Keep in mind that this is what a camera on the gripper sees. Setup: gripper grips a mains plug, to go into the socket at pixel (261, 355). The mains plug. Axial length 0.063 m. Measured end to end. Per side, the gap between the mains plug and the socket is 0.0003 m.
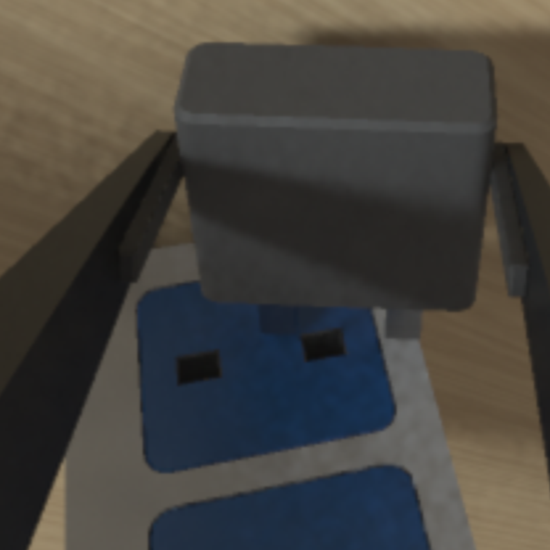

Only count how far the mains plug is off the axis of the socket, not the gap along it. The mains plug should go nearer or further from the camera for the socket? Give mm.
Nearer, 4.2 mm.

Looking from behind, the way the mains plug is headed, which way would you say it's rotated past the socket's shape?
Clockwise.

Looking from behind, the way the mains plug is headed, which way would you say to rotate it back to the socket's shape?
Counterclockwise.

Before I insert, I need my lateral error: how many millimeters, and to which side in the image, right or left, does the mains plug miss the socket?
13.9 mm, right

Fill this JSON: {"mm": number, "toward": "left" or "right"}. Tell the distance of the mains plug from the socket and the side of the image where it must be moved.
{"mm": 13.9, "toward": "left"}

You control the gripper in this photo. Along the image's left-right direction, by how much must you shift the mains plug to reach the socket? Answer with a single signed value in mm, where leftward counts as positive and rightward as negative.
+13.9 mm

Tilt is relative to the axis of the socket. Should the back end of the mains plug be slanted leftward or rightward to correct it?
It should be slanted rightward.

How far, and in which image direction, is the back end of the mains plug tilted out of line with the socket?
2° to the left
